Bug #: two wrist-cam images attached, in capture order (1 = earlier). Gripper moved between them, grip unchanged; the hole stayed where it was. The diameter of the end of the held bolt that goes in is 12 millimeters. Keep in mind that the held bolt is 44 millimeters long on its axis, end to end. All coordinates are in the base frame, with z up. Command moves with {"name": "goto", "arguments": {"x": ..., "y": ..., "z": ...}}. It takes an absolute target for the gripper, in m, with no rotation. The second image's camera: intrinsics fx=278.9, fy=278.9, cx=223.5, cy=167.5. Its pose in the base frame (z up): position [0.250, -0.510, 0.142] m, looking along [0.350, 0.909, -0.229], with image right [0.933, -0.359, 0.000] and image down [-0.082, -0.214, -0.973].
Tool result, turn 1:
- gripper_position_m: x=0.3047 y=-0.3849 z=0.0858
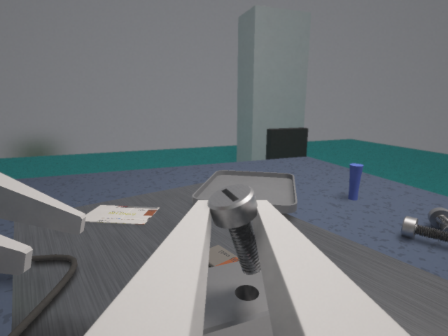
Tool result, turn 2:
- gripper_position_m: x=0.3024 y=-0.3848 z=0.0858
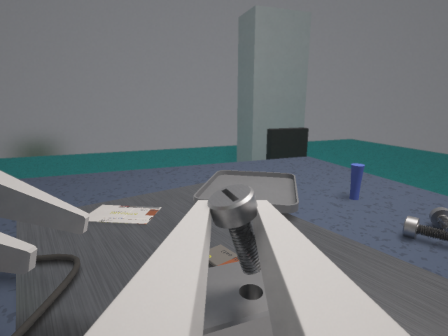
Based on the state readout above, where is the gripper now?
x=0.3024 y=-0.3848 z=0.0858

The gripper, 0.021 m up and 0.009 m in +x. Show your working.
Now at x=0.3024 y=-0.3848 z=0.0858
Move by x=0.0090 y=0.0000 z=0.0210
x: 0.3024 + 0.0090 = 0.3114
y: -0.3848 + 0.0000 = -0.3848
z: 0.0858 + 0.0210 = 0.1068
So: {"name": "goto", "arguments": {"x": 0.3114, "y": -0.3848, "z": 0.1068}}

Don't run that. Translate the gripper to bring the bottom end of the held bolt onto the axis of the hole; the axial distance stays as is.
{"name": "goto", "arguments": {"x": 0.3016, "y": -0.3850, "z": 0.0858}}

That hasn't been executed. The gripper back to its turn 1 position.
{"name": "goto", "arguments": {"x": 0.3047, "y": -0.3849, "z": 0.0858}}
